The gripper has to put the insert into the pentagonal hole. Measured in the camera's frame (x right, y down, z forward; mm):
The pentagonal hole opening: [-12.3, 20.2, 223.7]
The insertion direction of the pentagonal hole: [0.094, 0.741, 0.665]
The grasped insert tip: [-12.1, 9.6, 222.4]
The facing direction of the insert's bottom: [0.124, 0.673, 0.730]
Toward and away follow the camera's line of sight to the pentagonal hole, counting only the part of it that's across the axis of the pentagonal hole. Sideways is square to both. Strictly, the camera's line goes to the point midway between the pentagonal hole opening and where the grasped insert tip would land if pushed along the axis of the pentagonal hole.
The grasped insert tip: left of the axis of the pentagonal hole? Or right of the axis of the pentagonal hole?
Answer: right
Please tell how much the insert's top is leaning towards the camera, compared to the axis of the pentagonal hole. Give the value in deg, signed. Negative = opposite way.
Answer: 5
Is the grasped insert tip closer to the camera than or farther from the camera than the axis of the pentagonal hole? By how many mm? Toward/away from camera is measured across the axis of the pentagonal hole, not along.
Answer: farther, 6 mm
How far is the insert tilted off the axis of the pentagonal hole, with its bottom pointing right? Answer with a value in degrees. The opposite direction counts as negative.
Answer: 3
